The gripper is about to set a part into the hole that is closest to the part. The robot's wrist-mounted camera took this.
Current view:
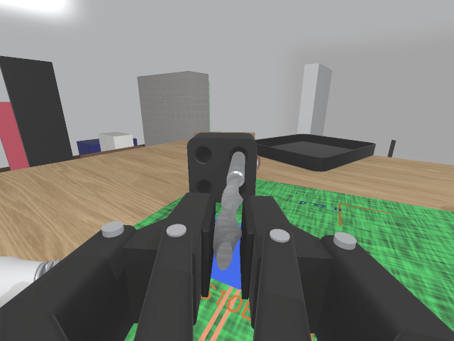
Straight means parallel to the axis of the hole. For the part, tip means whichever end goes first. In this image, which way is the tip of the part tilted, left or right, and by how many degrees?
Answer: Right, 2 degrees
